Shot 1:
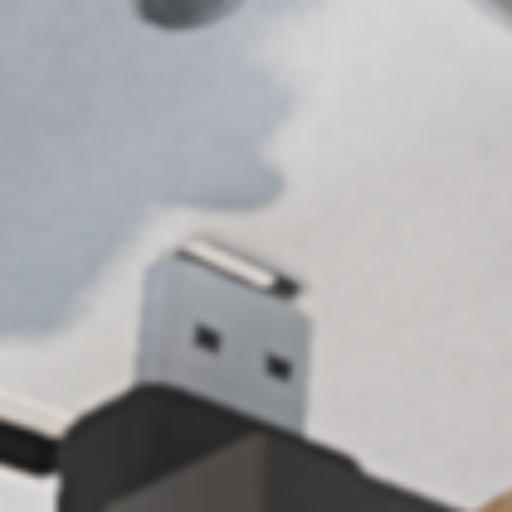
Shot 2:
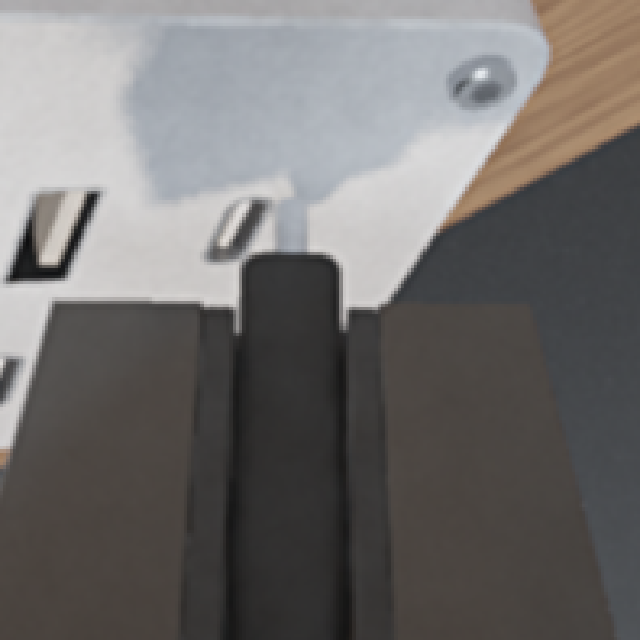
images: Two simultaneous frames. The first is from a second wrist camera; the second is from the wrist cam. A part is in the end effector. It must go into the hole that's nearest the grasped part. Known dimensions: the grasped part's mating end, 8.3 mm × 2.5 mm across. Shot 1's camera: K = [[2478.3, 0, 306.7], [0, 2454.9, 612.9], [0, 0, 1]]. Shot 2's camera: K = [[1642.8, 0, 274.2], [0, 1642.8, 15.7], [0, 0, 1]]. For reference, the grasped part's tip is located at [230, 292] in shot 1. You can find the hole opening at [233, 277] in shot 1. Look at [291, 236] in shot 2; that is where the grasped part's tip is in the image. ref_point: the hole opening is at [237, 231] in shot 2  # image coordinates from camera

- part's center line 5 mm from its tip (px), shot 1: [222, 399]
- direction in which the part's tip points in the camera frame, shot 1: [0.06, -0.93, 0.36]
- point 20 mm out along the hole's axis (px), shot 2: [301, 481]
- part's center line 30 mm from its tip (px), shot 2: [287, 605]
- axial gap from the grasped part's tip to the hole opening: 3.5 mm
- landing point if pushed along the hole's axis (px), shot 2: [280, 196]
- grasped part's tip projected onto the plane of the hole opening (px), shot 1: [207, 224]

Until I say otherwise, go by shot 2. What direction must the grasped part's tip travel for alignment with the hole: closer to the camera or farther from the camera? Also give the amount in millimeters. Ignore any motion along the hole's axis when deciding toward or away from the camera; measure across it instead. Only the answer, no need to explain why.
farther, 3.3 mm

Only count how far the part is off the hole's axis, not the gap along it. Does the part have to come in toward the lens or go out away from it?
out

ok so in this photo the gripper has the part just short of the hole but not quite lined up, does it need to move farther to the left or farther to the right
farther to the left

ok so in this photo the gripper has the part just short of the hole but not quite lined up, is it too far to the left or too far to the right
too far to the right

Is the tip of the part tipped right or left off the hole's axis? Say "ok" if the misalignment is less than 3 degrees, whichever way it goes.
right

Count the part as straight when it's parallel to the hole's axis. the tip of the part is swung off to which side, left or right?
right

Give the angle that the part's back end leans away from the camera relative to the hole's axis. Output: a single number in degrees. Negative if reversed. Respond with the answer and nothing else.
-17.4

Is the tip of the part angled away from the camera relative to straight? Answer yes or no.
yes

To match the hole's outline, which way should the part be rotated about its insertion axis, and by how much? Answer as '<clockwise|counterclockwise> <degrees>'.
clockwise 16.5

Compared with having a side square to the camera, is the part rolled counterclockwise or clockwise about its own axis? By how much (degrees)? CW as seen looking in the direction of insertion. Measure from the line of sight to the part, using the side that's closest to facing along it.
0.0 degrees

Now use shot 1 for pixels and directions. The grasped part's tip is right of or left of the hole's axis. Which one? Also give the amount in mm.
left, 0.3 mm
